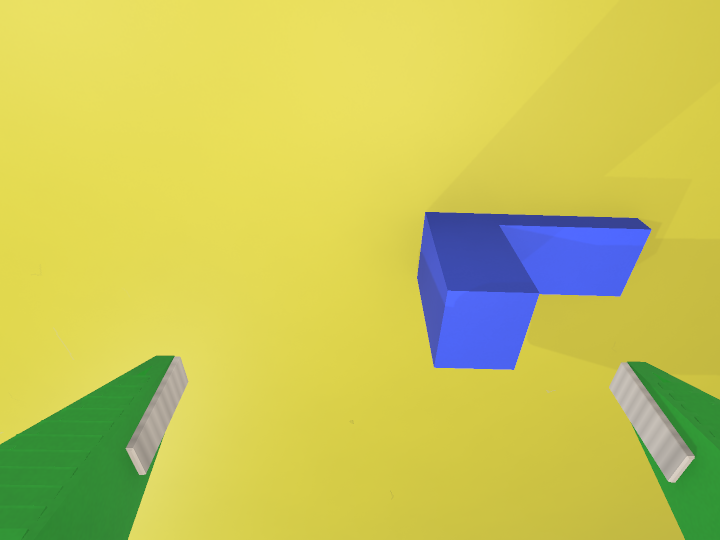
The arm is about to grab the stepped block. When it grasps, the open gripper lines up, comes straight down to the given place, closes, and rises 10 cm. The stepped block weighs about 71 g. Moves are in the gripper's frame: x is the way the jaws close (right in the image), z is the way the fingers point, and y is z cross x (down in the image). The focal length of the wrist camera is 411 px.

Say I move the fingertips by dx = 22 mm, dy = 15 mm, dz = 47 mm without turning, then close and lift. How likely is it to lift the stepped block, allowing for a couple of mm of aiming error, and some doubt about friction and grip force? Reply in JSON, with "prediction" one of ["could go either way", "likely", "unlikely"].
{"prediction": "likely"}

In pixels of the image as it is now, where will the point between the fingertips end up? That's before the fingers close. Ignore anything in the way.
(446, 303)

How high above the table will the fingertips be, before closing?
41 mm
